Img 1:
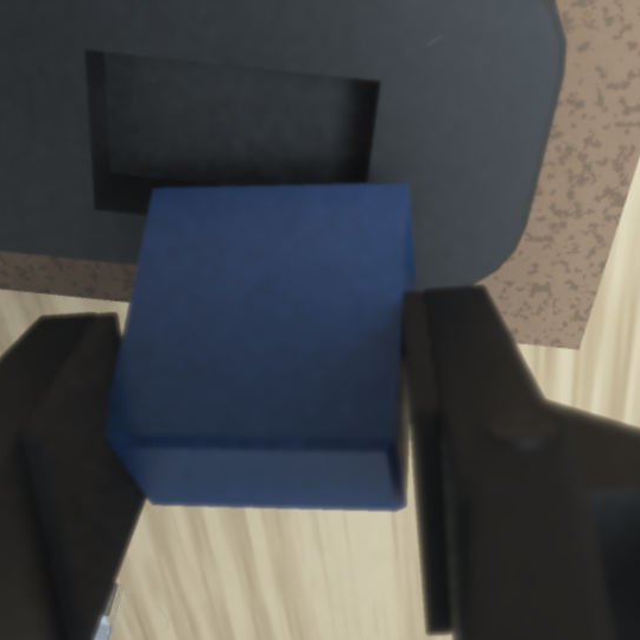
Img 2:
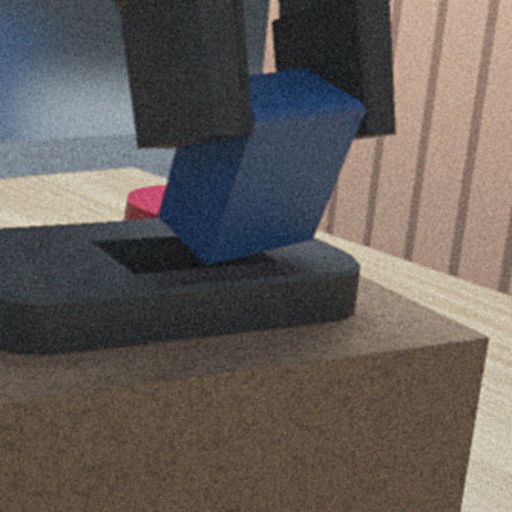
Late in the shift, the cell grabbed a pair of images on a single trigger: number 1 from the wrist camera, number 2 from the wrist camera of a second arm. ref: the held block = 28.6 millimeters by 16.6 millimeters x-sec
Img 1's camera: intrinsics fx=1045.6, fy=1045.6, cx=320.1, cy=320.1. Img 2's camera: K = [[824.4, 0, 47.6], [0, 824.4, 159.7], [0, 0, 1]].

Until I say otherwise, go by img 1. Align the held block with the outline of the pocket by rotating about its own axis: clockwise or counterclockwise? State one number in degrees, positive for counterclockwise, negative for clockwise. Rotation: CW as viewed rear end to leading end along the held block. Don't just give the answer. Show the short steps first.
Across its leading end, its midline runs from [180, 226] to [403, 222]
Matched to the pocket, that would run from [177, 213] to [402, 235]
So it's rolled about 11° counterclockwise
=> -11
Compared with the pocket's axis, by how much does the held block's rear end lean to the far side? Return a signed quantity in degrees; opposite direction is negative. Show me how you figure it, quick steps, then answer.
If it were straight, the held block would be seen about 34° from end-on
It's seen about 53° from end-on
Its rear end leans 53 - 34 = 19° to the far side, so its leading end points to the near side
=> 19
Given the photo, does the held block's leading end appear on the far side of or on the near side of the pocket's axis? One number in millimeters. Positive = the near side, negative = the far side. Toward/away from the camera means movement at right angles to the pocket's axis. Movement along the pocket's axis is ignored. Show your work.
Img 1: leading end at [290, 224], pocket at [230, 148]
Img 2: leading end at [234, 231], pocket at [183, 251]
Let g be the gap along the axis, d the offset away from img 1's camera, and s the offset to the right in img 1
s ≈ 8.7 mm
In img 1 it looks 6.6 mm out along the axis: 0.51 g + 0.86 d - 0.06 s = 6.6
In img 2 it looks 5.0 mm out along the axis: 0.95 g - 0.27 d + 0.12 s = 5.0
Solving: g = 5.6 mm, d = 5.0 mm
=> -5.0
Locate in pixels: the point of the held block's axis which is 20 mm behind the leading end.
[272, 373]
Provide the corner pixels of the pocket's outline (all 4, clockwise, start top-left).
[84, 49], [380, 81], [360, 237], [94, 209]
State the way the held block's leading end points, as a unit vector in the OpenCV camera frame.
[0.08, -0.85, 0.52]
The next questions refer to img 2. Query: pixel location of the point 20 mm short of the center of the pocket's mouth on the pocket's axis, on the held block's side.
[190, 158]
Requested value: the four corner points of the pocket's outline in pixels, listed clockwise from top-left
[90, 241], [224, 232], [280, 262], [134, 274]
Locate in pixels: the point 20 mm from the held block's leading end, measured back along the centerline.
[262, 148]
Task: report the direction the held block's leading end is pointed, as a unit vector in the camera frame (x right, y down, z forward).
[-0.17, 0.85, 0.49]
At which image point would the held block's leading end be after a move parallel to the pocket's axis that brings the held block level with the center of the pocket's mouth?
[231, 257]
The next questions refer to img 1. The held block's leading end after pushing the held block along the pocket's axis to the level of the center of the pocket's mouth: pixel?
[294, 199]
